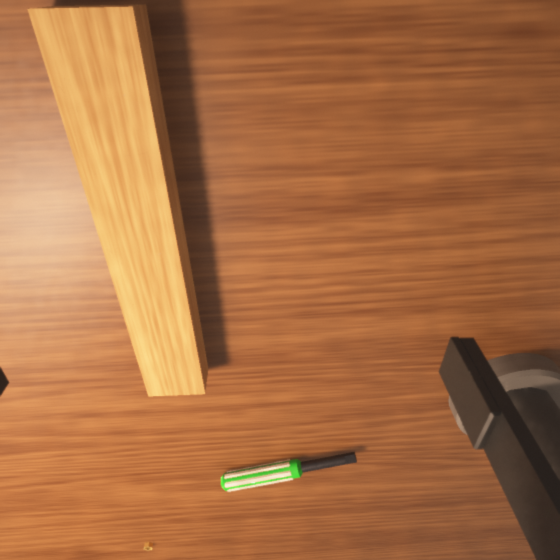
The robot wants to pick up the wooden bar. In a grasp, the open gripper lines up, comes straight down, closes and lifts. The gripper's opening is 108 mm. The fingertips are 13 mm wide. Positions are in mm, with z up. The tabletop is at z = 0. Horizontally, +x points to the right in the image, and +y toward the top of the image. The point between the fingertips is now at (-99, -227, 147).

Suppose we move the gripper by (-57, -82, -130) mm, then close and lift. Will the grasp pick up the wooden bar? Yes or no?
Yes

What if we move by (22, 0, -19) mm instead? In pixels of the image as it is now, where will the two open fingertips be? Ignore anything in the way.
(115, 310) and (493, 303)

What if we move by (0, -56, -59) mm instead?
(120, 351) and (366, 345)

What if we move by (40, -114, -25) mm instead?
(217, 493) and (451, 485)

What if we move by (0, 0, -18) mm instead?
(34, 315) and (421, 308)

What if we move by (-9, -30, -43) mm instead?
(68, 333) and (360, 327)

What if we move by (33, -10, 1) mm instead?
(147, 391) and (559, 380)
